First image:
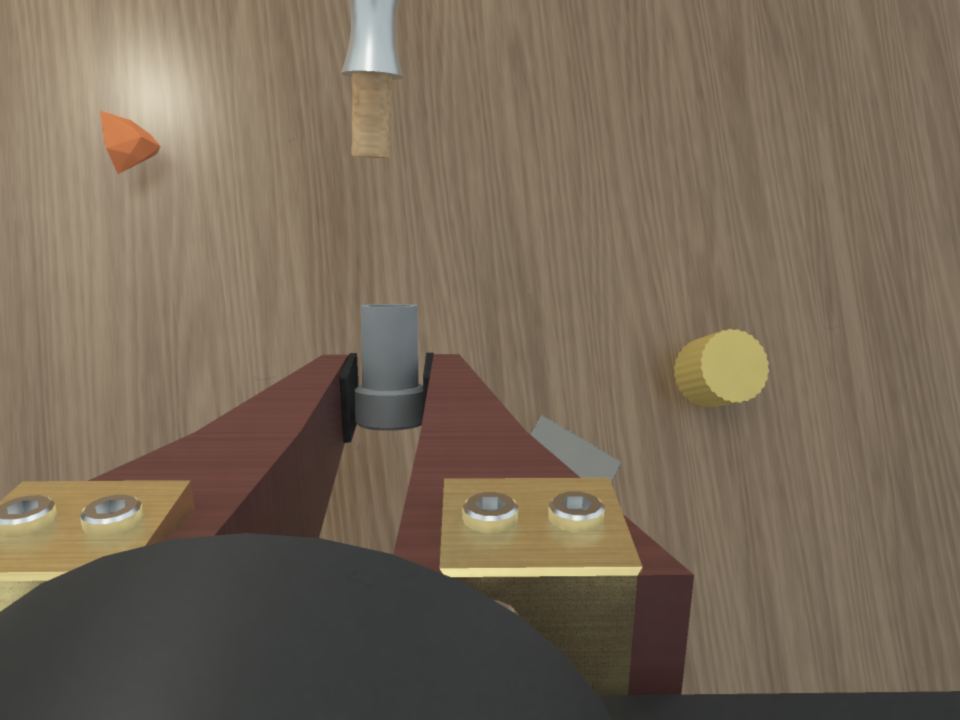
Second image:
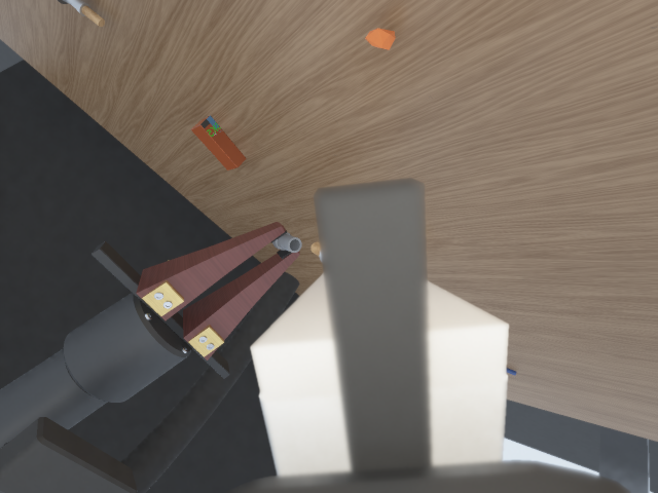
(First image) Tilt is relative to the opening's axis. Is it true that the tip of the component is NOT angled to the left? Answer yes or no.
no
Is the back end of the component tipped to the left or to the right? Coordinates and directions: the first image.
right
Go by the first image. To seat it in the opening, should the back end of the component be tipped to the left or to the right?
left
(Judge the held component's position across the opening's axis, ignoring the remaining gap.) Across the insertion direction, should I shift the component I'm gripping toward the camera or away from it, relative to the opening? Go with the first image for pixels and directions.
I should shift it toward the camera.
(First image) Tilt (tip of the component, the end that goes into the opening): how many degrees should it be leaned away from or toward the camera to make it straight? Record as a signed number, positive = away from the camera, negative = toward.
-5°
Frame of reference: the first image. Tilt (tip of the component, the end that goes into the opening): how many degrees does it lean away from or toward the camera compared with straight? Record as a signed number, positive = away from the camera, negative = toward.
5°
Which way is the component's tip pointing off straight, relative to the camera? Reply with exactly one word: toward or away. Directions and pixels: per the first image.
away
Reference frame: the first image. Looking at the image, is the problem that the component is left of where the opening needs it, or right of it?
It's left of it.
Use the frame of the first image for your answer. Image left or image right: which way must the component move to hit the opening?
Image right
